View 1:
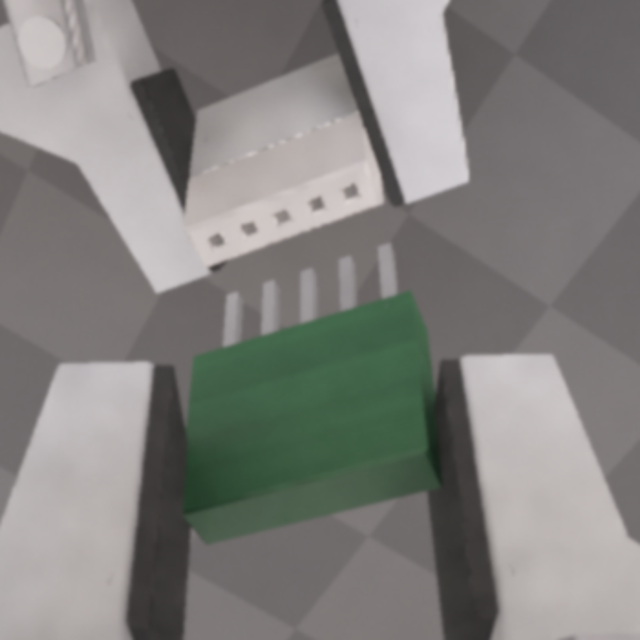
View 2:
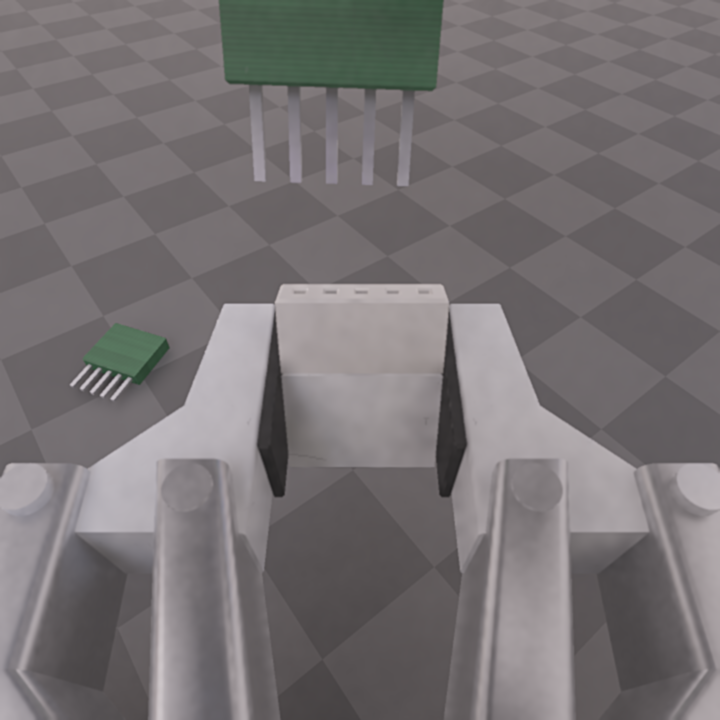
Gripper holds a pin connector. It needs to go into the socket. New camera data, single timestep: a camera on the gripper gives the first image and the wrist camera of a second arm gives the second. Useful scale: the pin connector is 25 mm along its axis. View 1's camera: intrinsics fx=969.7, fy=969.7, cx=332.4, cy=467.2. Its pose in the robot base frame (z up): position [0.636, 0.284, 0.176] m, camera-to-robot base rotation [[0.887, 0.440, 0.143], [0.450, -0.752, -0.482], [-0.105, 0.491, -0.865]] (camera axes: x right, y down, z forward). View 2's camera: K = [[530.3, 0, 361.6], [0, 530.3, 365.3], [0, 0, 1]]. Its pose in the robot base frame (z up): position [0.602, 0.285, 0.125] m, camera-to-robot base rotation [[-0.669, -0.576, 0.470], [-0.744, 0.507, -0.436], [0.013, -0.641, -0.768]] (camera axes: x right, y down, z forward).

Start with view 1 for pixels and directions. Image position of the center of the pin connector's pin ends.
(308, 274)
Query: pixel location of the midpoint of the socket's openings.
(282, 218)
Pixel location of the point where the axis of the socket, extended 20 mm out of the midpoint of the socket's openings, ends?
(282, 355)
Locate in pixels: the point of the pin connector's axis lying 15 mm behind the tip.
(309, 401)
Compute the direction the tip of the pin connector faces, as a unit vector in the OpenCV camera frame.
[-0.02, -0.77, 0.63]
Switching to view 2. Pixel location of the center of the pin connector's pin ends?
(331, 182)
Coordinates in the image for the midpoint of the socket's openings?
(362, 291)
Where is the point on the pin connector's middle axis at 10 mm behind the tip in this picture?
(332, 66)
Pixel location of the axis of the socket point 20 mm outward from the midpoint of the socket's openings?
(362, 90)
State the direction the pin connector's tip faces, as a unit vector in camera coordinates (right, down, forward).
[-0.03, 0.88, 0.47]
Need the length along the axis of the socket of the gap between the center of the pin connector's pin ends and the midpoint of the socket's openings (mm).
12
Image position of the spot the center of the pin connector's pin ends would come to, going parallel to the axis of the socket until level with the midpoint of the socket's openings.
(334, 295)
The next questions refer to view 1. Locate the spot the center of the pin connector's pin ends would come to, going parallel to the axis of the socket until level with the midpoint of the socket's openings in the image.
(306, 197)
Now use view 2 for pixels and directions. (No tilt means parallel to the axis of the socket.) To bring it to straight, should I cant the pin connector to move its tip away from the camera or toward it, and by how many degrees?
Tip away from the camera, 2°
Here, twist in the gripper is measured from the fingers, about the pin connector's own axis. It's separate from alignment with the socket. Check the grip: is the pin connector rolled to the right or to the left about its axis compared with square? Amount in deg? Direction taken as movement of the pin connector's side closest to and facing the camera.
21° right
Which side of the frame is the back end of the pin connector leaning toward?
Right
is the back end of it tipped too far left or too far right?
right
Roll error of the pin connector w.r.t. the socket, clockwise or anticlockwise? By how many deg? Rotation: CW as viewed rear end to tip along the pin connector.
1° clockwise
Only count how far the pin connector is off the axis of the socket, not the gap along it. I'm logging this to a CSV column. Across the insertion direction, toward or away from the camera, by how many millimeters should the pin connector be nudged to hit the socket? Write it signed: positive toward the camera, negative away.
-1
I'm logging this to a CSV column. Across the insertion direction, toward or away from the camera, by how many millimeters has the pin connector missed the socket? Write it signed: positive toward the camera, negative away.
1
